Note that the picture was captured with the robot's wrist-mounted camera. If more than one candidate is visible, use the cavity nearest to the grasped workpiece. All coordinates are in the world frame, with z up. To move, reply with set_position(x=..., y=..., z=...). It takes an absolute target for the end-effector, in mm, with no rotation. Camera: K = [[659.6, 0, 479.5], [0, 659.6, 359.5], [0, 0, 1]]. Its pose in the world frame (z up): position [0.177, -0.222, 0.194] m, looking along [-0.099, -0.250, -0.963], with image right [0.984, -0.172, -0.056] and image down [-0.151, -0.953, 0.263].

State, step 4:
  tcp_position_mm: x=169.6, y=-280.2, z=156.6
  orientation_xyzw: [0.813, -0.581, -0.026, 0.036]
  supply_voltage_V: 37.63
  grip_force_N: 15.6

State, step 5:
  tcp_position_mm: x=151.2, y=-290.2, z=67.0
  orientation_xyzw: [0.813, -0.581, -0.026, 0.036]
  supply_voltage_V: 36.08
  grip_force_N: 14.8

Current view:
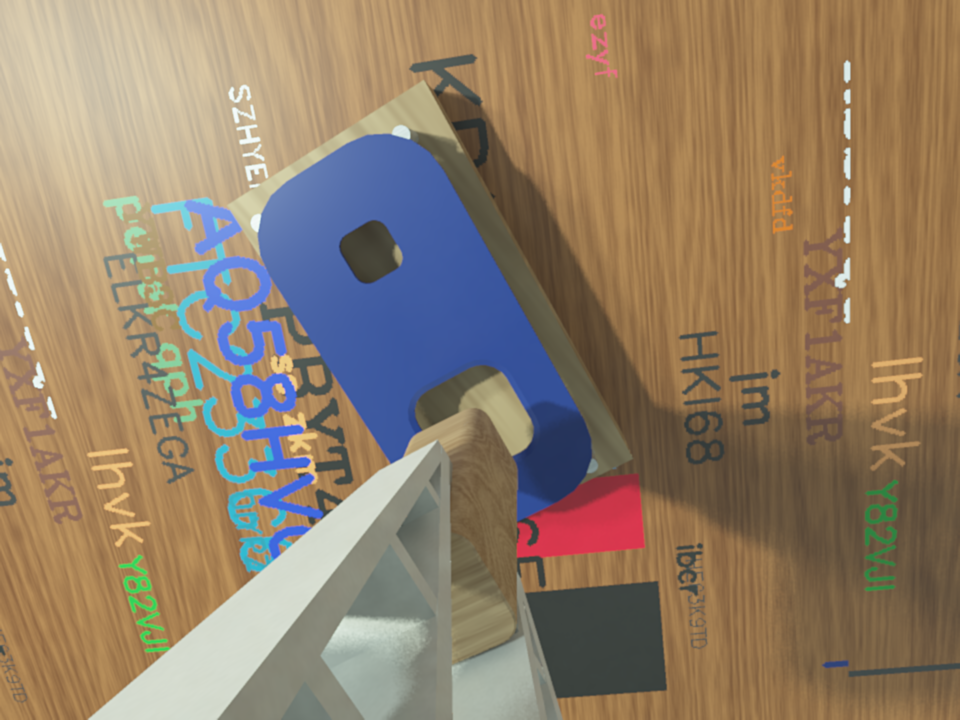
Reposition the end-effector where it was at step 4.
set_position(x=169.6, y=-280.2, z=156.6)

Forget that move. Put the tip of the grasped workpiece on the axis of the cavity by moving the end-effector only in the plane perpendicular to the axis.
set_position(x=152.5, y=-289.8, z=67.0)

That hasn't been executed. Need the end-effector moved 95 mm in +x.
set_position(x=246.2, y=-290.2, z=67.0)
